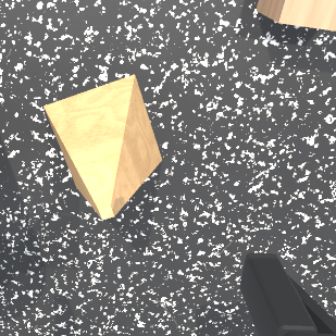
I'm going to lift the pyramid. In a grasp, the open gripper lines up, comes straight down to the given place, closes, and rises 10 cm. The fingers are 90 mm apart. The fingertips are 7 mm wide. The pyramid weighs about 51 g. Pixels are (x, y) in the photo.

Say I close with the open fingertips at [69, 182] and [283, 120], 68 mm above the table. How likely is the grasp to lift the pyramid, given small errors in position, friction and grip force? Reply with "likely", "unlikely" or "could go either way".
could go either way
